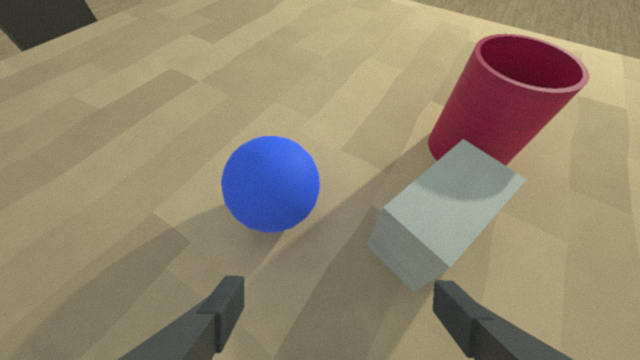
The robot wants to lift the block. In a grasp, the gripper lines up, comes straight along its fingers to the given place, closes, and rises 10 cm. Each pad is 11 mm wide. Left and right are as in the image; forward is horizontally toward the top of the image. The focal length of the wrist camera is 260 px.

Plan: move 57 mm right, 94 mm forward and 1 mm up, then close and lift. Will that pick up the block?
No

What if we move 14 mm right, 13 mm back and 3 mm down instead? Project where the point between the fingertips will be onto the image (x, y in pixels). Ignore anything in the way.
(375, 330)

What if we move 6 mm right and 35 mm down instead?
(344, 307)

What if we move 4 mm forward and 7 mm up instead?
(340, 280)

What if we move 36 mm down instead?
(333, 308)

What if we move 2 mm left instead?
(333, 293)

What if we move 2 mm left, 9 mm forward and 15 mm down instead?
(330, 281)
